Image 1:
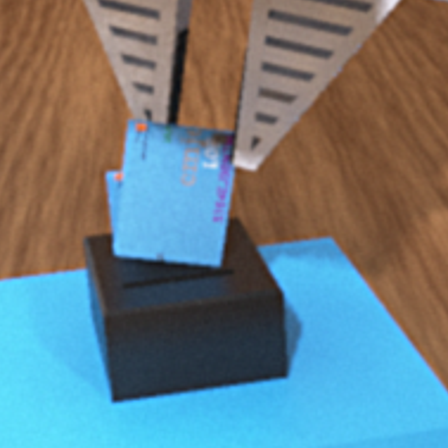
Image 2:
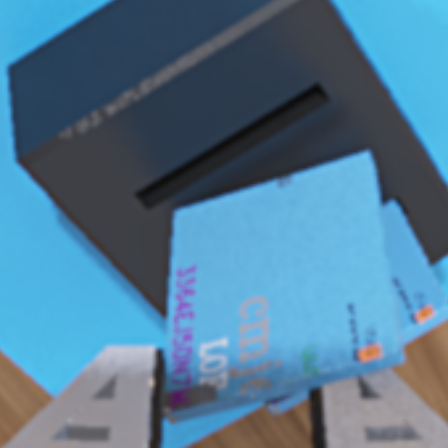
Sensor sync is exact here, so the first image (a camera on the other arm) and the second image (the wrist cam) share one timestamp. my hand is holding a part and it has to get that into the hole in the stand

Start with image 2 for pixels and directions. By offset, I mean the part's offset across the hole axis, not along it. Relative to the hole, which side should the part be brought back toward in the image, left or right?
Left
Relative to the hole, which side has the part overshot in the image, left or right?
Right
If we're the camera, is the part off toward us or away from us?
away from us
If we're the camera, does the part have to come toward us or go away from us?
toward us
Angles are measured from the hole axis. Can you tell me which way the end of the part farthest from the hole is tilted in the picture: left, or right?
Left
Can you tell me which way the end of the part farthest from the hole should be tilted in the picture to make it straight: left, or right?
Right
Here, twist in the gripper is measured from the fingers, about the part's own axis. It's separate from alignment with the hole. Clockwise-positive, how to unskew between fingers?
+21°
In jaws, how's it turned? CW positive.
-21°
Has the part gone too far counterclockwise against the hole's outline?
No
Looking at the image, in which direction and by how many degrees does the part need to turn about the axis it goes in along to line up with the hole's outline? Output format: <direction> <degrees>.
counterclockwise 9
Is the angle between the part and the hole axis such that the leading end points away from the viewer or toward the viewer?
Away
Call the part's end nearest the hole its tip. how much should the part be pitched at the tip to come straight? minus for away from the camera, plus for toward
+4°
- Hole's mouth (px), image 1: x=178, y=278
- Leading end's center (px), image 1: x=167, y=259
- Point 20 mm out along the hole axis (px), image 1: x=171, y=193
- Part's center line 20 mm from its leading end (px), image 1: x=177, y=178
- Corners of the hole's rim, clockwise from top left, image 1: x=122, y=283, x=232, y=268, x=235, y=274, x=123, y=289
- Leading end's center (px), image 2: x=273, y=187
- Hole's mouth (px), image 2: x=231, y=147
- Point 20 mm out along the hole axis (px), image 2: x=271, y=260
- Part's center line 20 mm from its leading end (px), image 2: x=278, y=305
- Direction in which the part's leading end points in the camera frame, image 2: [0.00, -0.46, 0.89]
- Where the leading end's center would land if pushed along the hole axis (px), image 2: x=268, y=175
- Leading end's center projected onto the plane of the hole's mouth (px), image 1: x=168, y=269
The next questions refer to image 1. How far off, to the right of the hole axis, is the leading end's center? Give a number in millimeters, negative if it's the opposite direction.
-2
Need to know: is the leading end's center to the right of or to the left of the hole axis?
Left
